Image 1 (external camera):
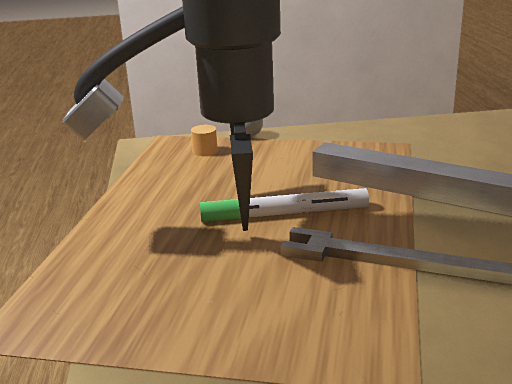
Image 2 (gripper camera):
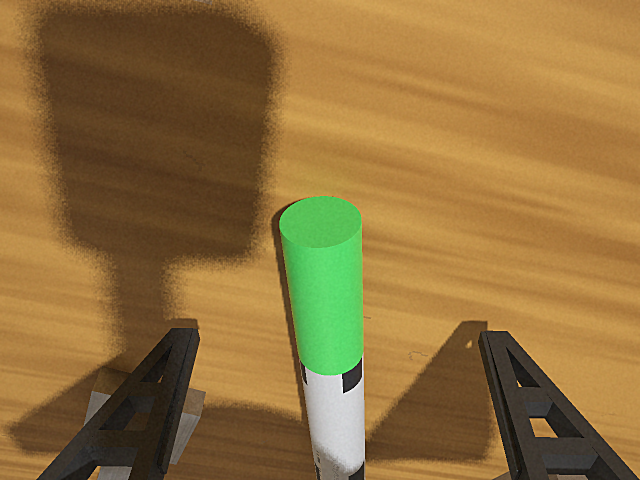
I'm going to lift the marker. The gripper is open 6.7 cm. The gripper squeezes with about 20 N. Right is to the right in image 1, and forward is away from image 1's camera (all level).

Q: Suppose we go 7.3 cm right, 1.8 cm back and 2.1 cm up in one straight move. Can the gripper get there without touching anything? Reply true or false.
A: true
